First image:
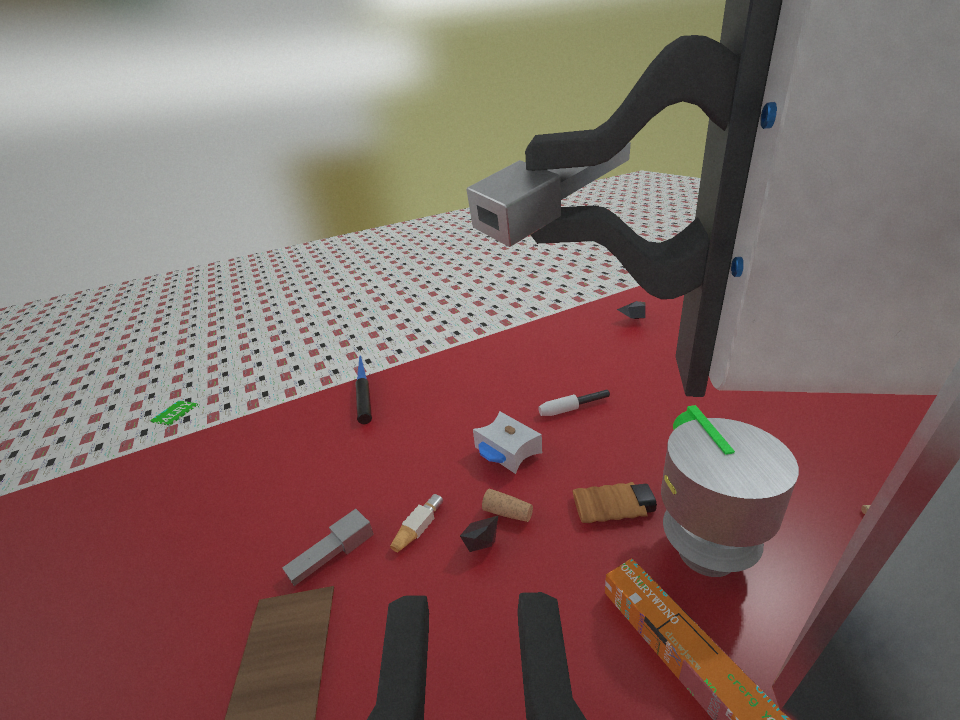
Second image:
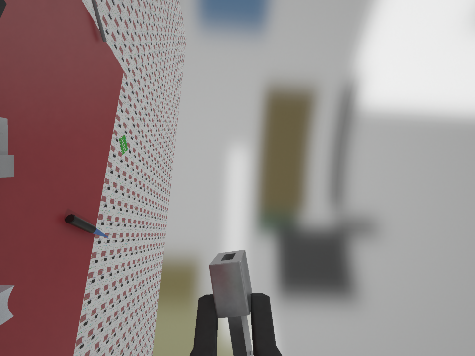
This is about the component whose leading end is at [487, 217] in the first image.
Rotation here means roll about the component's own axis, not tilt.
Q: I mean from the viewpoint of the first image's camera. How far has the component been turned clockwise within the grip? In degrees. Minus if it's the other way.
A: +9

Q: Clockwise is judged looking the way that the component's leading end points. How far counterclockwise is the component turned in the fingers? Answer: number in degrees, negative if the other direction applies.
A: +9

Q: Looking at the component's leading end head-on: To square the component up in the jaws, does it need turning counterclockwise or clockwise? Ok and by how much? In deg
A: Counterclockwise, 9 deg

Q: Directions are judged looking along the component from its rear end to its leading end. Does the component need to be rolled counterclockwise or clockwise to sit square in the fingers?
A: Clockwise
